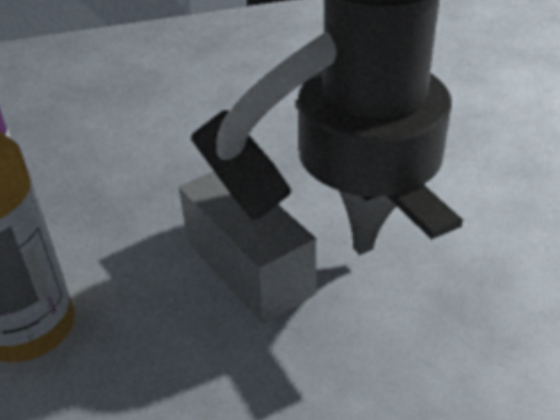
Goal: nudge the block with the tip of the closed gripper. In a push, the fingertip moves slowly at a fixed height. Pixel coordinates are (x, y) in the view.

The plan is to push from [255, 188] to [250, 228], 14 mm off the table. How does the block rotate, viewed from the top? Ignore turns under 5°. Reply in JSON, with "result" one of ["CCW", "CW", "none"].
{"result": "CCW"}
